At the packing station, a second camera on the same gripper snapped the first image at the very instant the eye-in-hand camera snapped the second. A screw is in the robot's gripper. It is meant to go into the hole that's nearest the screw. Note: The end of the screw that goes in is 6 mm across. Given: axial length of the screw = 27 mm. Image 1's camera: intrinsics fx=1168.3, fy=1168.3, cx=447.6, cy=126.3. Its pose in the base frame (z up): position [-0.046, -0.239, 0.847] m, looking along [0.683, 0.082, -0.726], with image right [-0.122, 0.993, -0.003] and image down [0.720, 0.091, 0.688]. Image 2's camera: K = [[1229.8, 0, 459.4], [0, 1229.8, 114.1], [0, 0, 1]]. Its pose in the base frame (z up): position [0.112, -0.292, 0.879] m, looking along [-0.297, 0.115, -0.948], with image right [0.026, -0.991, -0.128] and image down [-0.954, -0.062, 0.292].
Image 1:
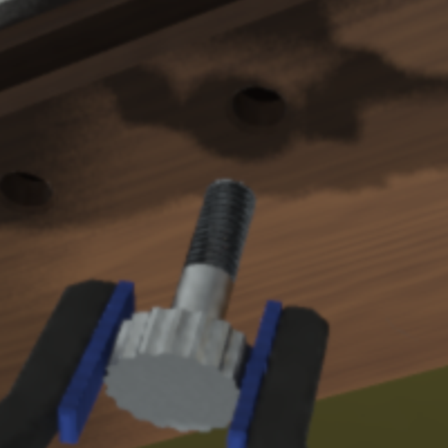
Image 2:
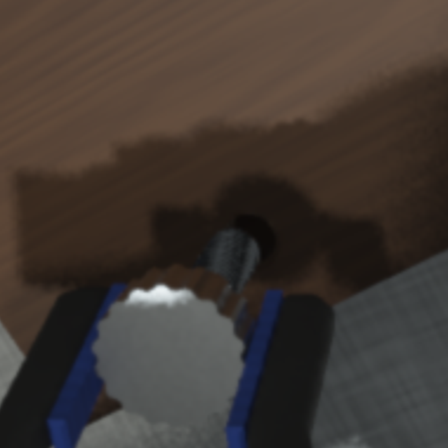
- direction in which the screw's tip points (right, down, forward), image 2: [0.05, -0.26, 0.96]
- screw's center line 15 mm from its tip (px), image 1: [201, 299]
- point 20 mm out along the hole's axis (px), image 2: [193, 313]
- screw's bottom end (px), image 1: [231, 195]
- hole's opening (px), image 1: [258, 111]

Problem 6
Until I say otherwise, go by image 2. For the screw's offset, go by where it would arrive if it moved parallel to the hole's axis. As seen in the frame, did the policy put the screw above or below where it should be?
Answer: Above

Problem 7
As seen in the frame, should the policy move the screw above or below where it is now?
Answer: Below

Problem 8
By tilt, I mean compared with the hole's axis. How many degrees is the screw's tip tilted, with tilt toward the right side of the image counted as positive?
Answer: -4°

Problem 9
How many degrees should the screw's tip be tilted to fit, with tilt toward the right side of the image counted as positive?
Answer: 4°
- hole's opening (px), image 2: [248, 241]

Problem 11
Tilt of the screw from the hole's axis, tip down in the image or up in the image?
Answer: down

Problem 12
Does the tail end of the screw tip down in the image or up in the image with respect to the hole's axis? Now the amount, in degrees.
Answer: up, 2°
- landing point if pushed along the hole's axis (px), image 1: [244, 130]
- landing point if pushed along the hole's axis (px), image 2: [261, 216]
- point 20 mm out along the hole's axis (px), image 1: [236, 236]
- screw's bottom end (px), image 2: [234, 251]
